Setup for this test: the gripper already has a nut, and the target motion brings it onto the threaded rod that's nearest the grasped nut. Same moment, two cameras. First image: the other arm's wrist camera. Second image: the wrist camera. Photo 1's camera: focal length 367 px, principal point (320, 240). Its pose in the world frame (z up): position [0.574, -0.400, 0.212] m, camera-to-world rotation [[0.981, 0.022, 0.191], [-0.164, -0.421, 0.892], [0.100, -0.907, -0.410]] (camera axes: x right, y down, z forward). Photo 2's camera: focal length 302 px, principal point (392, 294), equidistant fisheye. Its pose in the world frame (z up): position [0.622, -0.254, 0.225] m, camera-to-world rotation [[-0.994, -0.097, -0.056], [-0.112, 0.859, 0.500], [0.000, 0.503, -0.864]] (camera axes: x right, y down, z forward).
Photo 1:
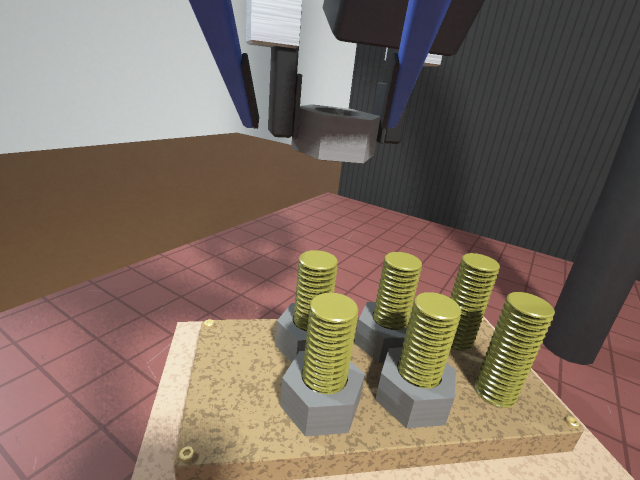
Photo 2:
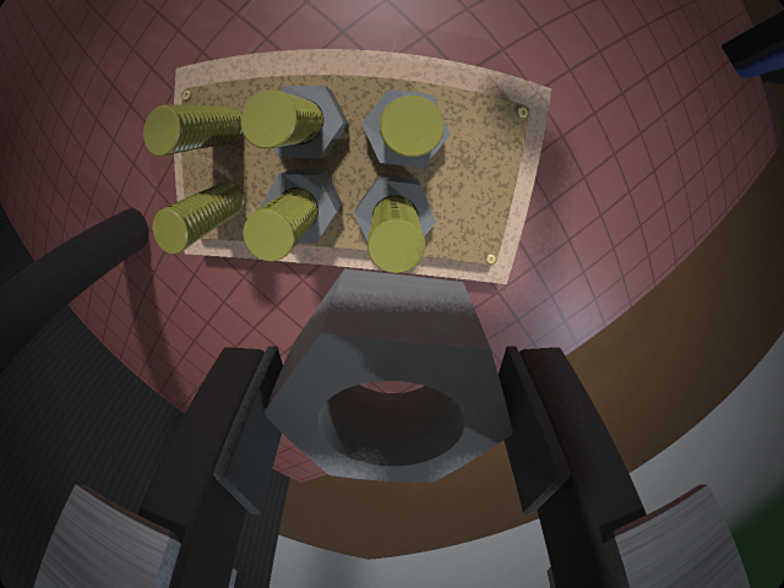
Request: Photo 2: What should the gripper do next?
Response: Move the nut 2 mm right. Then push it straight on.
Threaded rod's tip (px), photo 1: (318, 258)
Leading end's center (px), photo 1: (333, 152)
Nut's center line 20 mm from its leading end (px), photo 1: (338, 112)
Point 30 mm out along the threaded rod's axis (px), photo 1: (323, 210)
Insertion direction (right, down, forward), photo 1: [-0.10, 0.91, 0.41]
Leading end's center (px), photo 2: (392, 354)
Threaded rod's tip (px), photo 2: (396, 247)
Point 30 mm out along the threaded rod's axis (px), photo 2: (397, 283)
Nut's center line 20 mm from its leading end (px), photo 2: (391, 429)
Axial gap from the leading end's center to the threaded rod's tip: 63 mm
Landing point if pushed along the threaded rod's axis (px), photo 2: (392, 247)
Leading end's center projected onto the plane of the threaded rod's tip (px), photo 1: (321, 258)
